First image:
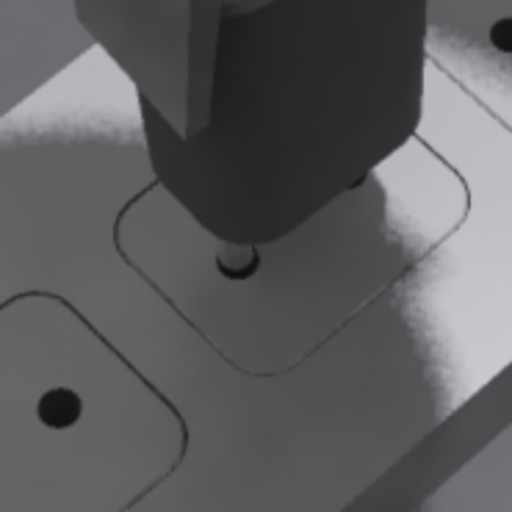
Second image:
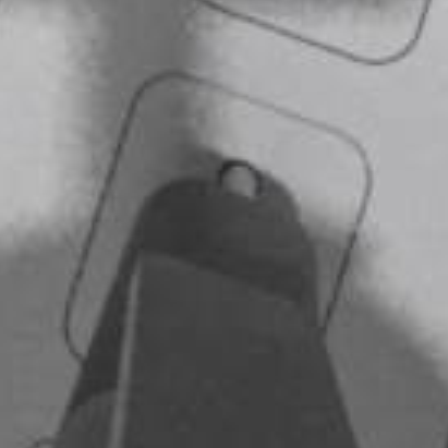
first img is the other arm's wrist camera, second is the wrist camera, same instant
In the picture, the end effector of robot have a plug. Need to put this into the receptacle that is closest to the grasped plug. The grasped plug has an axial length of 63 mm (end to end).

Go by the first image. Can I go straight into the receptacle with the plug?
Not yet. Twist the plug 2 degrees counterclockwise, as seen from its back end. Then push it straight in.
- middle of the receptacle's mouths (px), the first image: [292, 215]
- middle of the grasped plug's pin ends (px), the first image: [292, 213]
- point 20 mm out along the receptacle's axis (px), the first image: [286, 127]
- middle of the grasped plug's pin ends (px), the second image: [214, 251]
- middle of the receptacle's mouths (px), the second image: [215, 252]
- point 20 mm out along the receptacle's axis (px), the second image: [199, 333]
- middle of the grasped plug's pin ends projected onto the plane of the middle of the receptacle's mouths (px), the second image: [214, 250]
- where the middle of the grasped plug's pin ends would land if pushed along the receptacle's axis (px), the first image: [292, 213]
